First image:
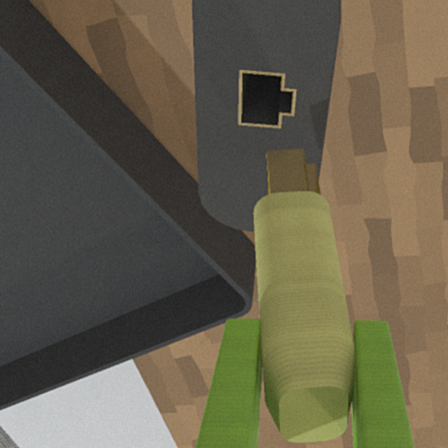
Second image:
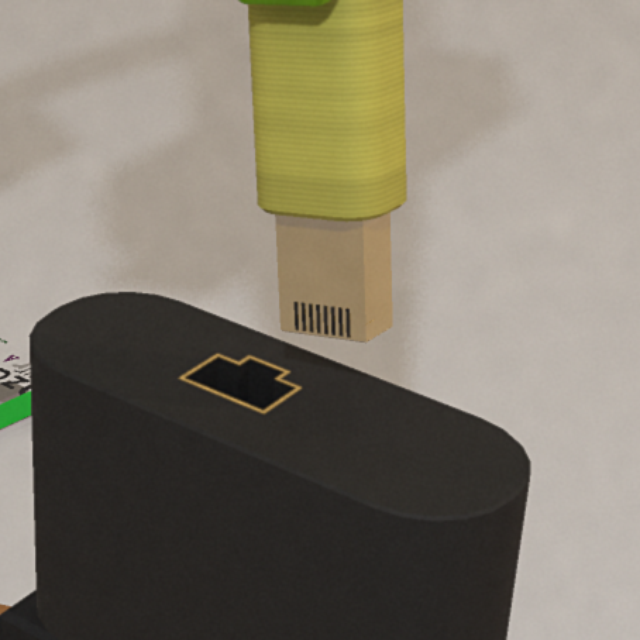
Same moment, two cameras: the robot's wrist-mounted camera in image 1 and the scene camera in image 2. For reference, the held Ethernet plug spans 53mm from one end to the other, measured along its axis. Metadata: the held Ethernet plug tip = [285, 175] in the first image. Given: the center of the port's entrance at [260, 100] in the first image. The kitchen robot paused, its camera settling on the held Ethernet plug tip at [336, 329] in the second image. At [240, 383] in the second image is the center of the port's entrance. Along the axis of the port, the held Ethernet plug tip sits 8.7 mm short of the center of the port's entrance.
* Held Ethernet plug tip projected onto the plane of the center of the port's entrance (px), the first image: [287, 141]
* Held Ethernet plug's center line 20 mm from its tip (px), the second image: [330, 164]
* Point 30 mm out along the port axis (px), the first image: [248, 229]
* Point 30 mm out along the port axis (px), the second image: [250, 154]
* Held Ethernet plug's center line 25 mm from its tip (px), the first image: [296, 269]
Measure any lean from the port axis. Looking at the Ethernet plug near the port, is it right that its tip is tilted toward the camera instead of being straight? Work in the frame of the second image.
Yes
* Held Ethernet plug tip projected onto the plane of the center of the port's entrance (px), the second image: [331, 392]
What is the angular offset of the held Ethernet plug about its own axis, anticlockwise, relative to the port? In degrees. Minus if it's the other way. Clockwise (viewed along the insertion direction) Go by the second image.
4
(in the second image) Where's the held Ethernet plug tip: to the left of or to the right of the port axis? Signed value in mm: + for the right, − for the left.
11
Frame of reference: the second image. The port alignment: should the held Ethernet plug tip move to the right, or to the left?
Left
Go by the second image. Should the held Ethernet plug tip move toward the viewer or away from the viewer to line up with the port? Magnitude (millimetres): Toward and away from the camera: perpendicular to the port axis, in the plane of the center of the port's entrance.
Away, 1 mm
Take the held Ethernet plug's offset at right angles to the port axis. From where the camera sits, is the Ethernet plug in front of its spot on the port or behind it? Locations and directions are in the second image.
in front
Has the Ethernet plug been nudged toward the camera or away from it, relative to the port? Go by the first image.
Away from it
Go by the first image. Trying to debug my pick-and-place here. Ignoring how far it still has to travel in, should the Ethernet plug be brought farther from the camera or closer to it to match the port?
Closer
